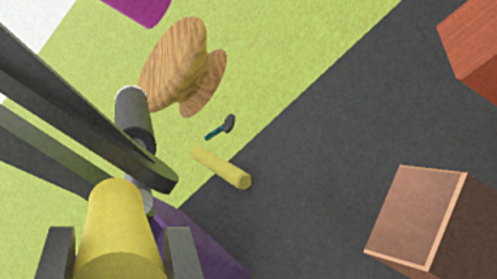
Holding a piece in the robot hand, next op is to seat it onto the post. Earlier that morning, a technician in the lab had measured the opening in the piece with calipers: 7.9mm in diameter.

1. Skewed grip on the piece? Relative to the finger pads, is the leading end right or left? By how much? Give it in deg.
Left, 1.4°
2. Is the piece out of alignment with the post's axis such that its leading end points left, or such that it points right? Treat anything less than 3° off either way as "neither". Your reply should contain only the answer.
neither
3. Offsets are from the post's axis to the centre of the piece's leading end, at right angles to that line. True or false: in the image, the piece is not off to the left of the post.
False
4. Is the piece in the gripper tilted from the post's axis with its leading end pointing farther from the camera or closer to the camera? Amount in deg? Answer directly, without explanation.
Closer, 2.3°
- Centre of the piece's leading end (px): (115, 203)
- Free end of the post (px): (138, 202)
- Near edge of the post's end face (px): (138, 188)
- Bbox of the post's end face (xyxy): [124, 188, 152, 215]
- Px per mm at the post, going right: 3.8
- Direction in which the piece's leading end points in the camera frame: [-0.05, -0.23, 0.97]
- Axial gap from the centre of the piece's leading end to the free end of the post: 1.9 mm
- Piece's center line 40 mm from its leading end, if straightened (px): (113, 265)
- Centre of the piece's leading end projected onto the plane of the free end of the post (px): (115, 200)
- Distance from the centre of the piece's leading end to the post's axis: 6.1 mm
